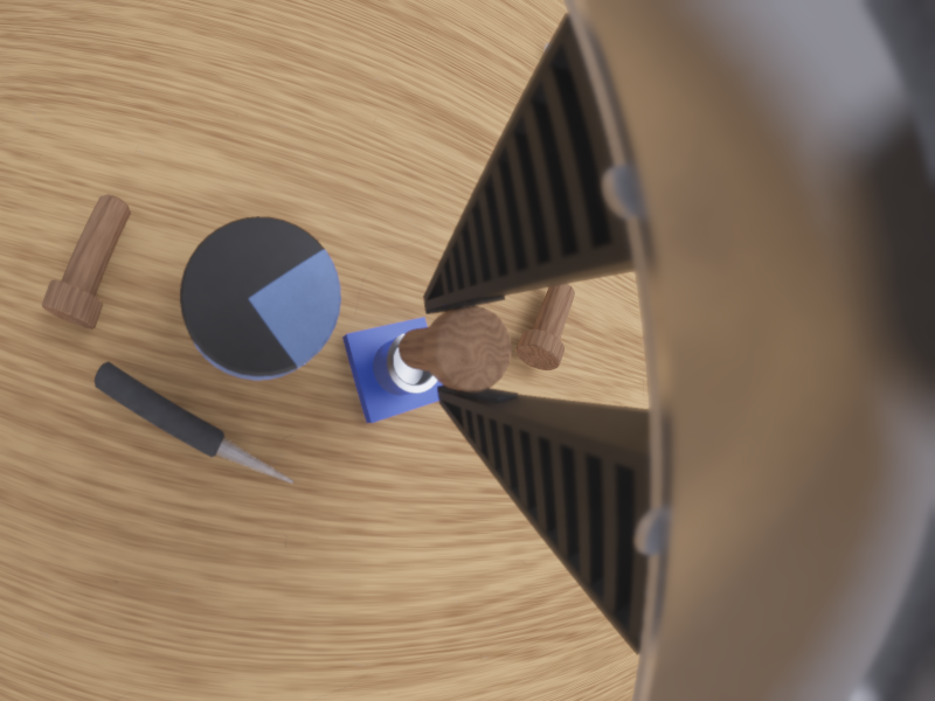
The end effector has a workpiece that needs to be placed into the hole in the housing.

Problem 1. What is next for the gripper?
Tilt the workpiece's rear end 7° up in the image and 9° away from the camera, pivoting on its leading end. Move the workpiece 4 mm down in the image. Then slide it straight in.
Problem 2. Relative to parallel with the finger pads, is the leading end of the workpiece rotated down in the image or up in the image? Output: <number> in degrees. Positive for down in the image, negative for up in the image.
0
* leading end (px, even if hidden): (416, 349)
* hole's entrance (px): (414, 362)
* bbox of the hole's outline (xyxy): [394, 340, 434, 384]
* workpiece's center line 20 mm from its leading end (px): (441, 349)
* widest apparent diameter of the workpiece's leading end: 34 px
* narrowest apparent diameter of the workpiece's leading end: 31 px
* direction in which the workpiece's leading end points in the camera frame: [-0.43, 0.00, 0.90]
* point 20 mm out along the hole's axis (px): (445, 351)
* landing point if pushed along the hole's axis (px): (412, 350)
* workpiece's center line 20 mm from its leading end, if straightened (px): (448, 336)
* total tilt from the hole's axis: 12°
